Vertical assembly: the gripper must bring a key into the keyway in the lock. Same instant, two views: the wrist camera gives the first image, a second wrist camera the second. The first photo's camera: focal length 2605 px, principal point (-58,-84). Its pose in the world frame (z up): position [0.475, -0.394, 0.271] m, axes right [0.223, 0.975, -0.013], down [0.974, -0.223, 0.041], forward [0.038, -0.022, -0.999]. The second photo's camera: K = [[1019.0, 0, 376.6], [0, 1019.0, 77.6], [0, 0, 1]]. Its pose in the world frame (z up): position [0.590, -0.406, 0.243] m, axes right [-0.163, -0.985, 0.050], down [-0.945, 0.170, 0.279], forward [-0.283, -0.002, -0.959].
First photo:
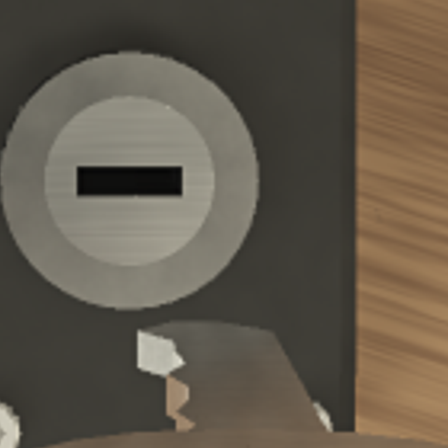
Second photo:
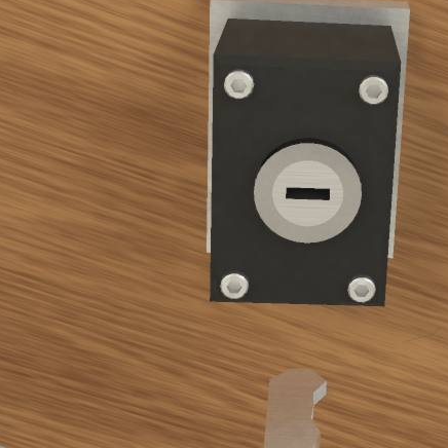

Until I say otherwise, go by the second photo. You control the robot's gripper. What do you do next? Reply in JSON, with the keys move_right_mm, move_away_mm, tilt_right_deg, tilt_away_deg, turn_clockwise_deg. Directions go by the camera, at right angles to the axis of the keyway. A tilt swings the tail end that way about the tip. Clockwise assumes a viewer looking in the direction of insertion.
{"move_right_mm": 0.0, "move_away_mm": 0.0, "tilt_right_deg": 0, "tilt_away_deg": 0, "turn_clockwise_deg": 0}
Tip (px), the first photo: (194,339)
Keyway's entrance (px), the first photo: (129,181)
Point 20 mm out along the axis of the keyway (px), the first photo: (144,217)
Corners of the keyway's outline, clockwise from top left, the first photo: (76,166), (181,166), (181,195), (76,196)
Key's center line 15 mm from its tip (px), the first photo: (217,394)
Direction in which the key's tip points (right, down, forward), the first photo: [0.01, -0.04, 1.00]
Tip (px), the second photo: (300,375)
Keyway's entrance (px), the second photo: (307,193)
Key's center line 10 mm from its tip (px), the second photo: (299,416)
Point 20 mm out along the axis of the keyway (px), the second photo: (306,234)
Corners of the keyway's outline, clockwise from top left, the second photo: (286,187), (330,188), (329,200), (285,198)
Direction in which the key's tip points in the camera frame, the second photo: [-0.05, -0.28, 0.96]
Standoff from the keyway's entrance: 67.6 mm
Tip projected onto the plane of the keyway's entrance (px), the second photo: (307,193)
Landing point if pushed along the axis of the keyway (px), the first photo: (129,180)
